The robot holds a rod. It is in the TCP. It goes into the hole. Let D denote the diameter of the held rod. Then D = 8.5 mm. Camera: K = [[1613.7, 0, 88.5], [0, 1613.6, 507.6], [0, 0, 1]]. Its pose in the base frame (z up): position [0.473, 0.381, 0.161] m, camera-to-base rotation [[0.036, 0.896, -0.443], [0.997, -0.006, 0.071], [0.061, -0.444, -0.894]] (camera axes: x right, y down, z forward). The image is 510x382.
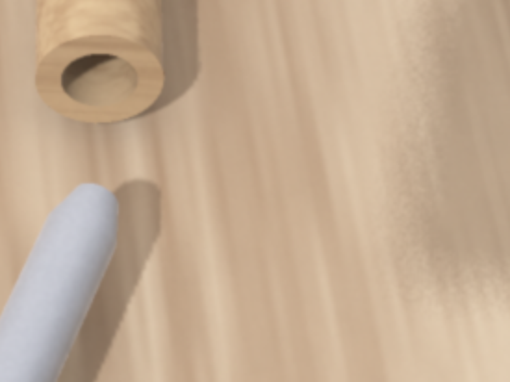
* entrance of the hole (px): (99, 80)
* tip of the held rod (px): (96, 199)
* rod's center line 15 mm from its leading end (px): (50, 301)
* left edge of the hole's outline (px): (60, 80)
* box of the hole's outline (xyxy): [60, 53, 138, 106]
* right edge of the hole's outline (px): (138, 80)
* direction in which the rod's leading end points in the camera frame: [0.35, -0.83, 0.43]
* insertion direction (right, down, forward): [0.00, -0.90, 0.44]
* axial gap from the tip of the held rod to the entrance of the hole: 19.3 mm
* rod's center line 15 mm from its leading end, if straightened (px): (97, 309)
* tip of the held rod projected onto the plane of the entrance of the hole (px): (95, 68)

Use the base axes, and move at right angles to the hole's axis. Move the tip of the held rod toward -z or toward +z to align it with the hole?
-z

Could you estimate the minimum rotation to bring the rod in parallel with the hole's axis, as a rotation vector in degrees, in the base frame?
[0, -1, 20]

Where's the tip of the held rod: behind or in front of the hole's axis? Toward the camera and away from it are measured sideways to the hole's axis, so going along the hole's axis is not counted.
in front

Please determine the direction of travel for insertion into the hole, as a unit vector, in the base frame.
[-1.00, 0.03, 0.00]

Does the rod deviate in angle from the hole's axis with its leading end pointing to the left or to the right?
right

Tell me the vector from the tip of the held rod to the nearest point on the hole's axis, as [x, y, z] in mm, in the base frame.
[0.0, 0.6, -2.0]

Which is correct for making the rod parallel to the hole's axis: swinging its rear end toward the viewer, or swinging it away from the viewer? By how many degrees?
away, 1.0 deg
